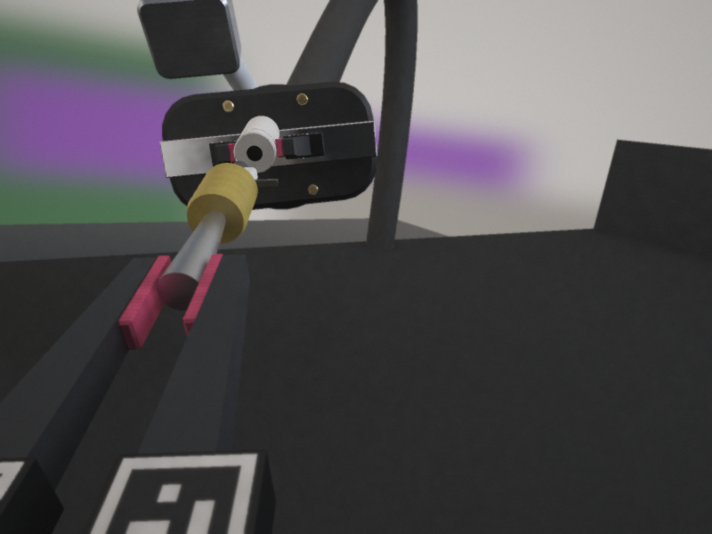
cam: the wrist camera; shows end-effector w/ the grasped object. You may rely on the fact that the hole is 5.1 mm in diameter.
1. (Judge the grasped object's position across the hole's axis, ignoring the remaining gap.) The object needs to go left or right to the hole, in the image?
Right

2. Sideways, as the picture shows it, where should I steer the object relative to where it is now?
Further right

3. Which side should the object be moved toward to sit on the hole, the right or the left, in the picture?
right

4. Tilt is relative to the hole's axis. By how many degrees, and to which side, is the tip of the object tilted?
5° to the right

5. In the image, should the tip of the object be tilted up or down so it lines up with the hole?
down

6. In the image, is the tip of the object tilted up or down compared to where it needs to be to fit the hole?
up

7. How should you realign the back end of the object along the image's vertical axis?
Tilt it up

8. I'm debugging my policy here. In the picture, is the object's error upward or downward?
Downward

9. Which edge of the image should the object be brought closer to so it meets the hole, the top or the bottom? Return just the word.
top

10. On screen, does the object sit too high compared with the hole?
No
